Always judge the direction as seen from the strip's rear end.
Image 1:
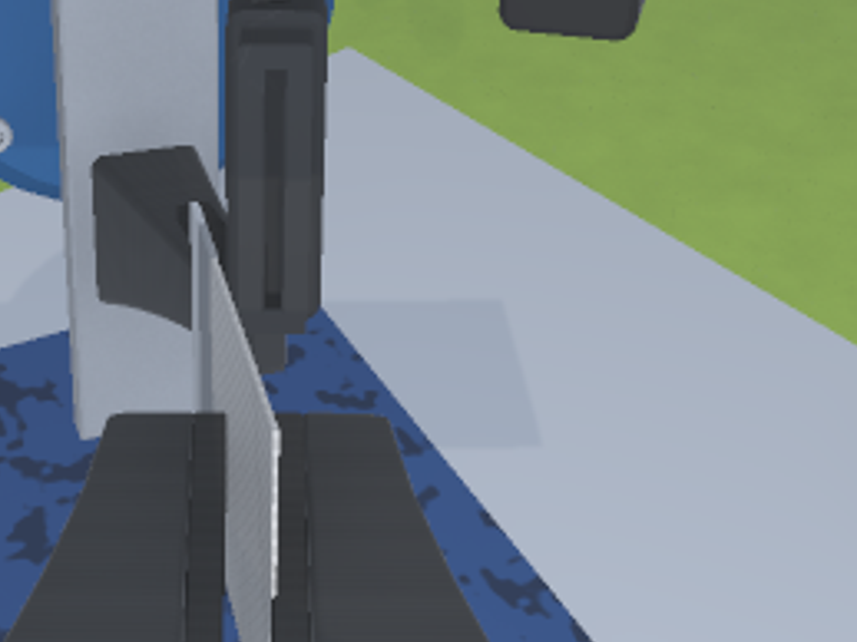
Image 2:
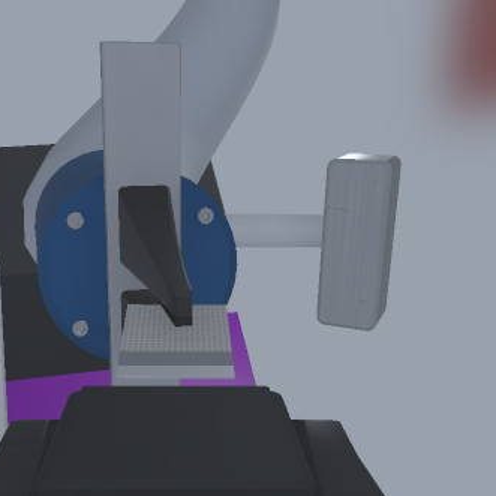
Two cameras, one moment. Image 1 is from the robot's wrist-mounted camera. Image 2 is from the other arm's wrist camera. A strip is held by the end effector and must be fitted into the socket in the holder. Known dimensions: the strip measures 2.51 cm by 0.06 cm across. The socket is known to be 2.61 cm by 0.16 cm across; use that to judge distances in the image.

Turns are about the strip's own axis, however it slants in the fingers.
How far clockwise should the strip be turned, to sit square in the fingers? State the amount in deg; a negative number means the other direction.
0
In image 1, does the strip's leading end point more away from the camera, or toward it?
Away
